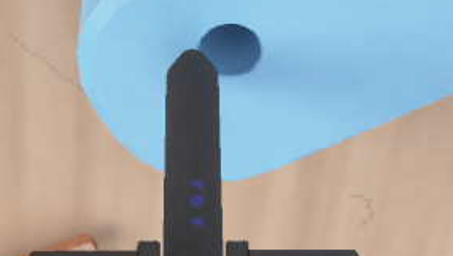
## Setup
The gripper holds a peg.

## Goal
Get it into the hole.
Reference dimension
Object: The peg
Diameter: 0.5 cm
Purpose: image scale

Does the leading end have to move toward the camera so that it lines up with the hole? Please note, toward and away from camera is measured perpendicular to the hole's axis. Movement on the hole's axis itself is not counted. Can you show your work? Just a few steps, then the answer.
Leading end at (192, 59), hole at (229, 51)
Gap along the axis ≈ 0.1 mm
Pushed straight in, it lands at (192, 58)
Its miss has a component of 6.5 px away from the camera
Scale that way ≈ 8.62 px/mm
Offset = 6.5 / 8.62 = 0.8 mm
Final answer: Yes

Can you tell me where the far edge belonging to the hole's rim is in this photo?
(230, 76)

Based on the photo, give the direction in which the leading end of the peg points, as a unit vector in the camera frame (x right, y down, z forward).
[0.02, -0.72, 0.70]

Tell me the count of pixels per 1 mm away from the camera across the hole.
8.7

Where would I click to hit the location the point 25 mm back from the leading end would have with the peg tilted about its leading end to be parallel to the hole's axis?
(192, 236)

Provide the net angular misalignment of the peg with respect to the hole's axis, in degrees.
0°
